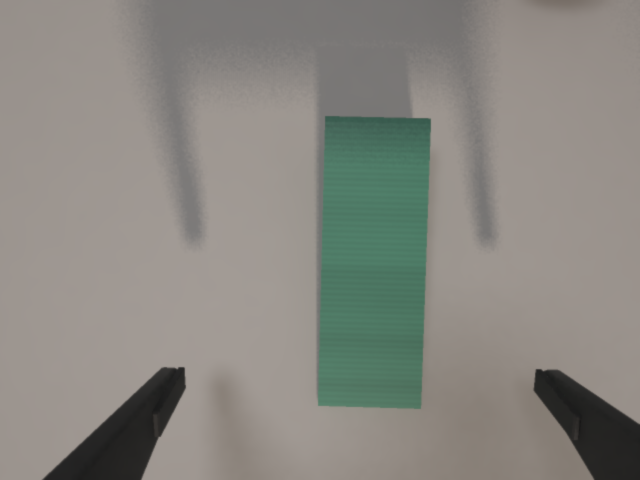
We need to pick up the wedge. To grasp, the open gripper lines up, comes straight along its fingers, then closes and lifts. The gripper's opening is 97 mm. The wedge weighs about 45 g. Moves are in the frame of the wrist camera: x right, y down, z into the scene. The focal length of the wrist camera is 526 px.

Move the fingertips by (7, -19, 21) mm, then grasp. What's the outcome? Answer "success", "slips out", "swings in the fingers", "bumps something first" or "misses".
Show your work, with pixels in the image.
Open fingertips: (226, 301) and (529, 303)
Their height above the table: 18 mm
Way in: clear.
Between the pads: nothing. They close 6 mm short of it.
Answer: misses

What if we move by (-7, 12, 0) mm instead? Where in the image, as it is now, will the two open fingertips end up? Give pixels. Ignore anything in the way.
(161, 421) and (509, 424)
